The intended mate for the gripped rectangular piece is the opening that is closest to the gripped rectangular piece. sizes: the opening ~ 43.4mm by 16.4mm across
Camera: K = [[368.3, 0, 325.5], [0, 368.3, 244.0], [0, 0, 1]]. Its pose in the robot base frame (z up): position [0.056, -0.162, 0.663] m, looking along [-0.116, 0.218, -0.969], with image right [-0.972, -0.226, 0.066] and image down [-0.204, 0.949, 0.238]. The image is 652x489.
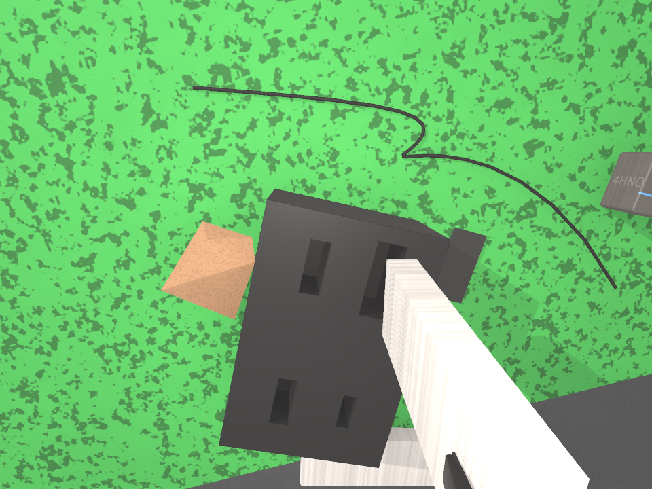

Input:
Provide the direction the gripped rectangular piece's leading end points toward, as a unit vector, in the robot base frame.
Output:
[0.00, -0.08, -1.00]
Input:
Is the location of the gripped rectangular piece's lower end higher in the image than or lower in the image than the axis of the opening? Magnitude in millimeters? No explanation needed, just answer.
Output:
lower, 2.5 mm
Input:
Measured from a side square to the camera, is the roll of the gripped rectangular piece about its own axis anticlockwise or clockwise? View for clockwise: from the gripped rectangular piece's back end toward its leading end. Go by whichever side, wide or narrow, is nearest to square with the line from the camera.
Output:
clockwise
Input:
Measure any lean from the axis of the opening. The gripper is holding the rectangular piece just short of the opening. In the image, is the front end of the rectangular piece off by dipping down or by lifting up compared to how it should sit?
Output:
up
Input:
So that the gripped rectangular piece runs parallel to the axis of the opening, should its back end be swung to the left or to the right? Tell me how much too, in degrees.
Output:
right, 1.2°
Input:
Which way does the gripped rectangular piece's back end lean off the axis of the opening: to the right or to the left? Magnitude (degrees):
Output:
left, 1.2°
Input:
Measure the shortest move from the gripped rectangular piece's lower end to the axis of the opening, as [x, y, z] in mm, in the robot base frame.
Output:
[5.0, -1.4, 0.0]
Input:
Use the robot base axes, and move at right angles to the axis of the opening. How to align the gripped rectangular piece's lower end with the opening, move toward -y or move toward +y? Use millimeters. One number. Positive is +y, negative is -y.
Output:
-1.4
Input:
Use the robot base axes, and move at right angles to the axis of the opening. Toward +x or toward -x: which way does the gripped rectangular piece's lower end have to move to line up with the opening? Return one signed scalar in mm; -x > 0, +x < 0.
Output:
-5.0
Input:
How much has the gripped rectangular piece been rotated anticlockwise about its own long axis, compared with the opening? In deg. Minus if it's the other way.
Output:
13.1
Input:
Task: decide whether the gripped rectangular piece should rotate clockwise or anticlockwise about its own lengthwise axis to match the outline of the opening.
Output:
clockwise
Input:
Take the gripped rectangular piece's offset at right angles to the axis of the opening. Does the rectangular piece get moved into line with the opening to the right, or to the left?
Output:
left
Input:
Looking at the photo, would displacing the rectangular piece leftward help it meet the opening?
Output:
Yes
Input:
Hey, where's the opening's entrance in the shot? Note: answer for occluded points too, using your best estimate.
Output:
(382, 281)
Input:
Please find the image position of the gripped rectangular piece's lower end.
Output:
(398, 297)
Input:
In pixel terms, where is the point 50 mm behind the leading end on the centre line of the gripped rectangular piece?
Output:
(428, 357)
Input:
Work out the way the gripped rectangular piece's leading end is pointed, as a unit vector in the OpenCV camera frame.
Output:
[-0.04, -0.32, 0.95]
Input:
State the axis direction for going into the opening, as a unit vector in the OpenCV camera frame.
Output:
[-0.07, -0.24, 0.97]
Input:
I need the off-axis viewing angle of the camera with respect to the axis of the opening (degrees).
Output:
23.2°
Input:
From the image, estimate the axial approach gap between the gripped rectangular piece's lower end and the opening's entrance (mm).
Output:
16.6 mm
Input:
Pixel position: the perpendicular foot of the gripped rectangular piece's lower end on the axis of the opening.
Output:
(389, 292)
